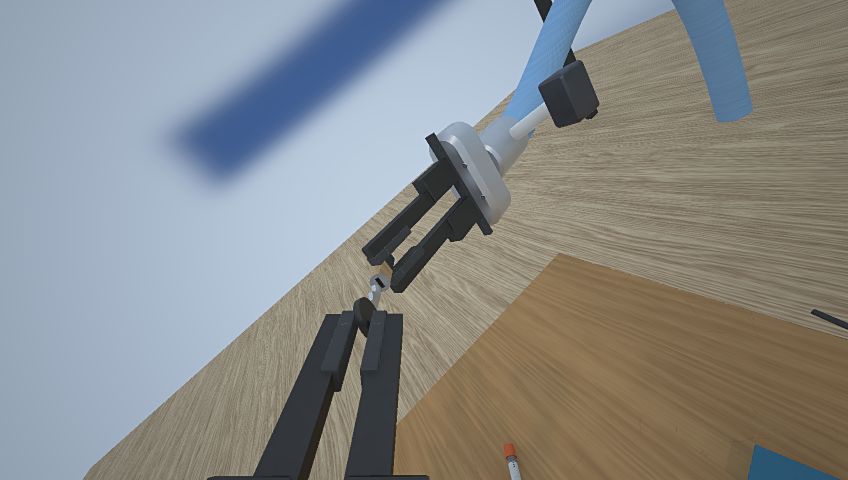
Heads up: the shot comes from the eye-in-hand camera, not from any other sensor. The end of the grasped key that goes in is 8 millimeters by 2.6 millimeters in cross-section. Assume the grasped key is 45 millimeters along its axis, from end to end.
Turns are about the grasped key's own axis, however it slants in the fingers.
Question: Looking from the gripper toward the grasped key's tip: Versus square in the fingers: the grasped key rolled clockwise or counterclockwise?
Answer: Counterclockwise

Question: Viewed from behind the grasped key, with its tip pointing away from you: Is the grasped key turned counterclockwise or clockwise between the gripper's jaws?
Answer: Counterclockwise

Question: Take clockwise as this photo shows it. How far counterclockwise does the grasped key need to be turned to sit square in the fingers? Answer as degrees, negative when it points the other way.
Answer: -28
